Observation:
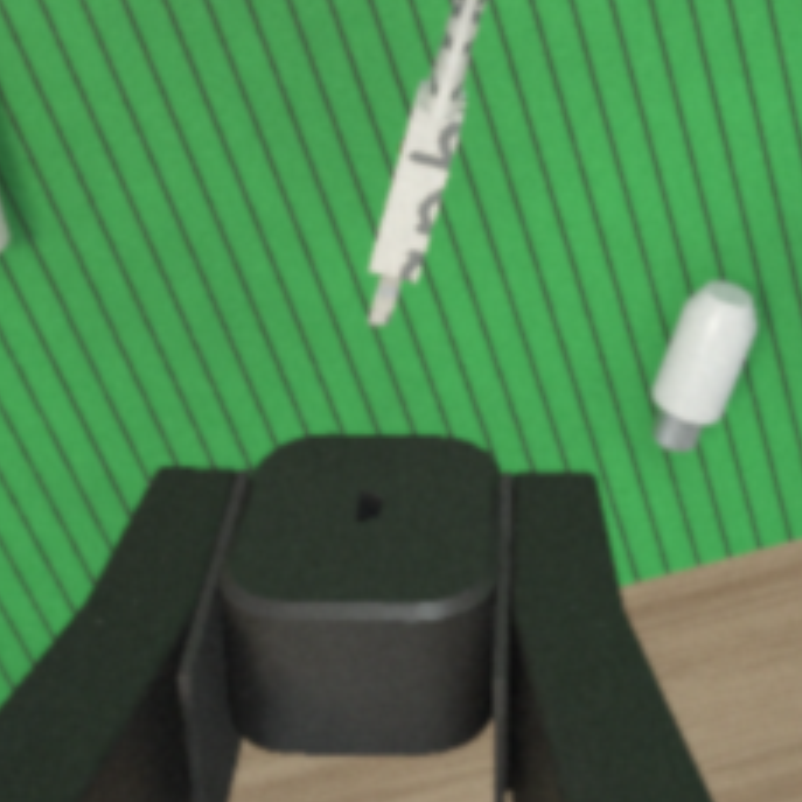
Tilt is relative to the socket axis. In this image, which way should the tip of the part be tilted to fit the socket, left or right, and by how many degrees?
Right, 15.4 degrees
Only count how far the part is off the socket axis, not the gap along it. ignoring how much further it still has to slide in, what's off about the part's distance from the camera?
it's too close
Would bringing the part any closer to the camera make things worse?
Yes
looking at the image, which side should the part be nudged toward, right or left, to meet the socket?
left
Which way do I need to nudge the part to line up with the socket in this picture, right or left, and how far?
Left, 1.5 mm
